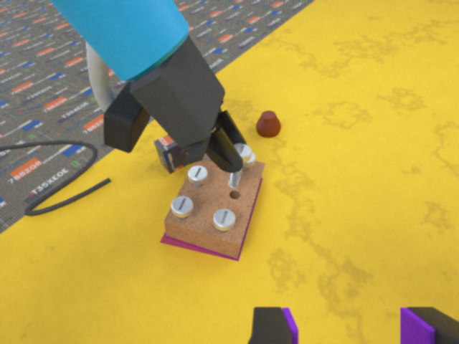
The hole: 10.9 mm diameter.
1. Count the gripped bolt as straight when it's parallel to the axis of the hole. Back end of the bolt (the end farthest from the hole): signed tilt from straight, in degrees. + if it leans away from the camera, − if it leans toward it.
8°

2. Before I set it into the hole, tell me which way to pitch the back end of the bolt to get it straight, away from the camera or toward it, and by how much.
Toward the camera by 8°

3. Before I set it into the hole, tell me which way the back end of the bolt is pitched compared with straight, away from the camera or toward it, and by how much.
Away from the camera by 8°

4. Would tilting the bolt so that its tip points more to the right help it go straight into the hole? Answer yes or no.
yes

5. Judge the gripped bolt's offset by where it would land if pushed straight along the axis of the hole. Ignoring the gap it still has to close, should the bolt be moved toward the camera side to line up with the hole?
Yes

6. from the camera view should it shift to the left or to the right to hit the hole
to the right

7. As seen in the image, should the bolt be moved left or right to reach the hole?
Right

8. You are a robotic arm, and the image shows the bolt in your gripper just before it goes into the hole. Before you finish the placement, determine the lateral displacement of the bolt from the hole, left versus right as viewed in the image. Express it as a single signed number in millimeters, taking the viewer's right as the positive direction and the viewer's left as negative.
-3.4 mm
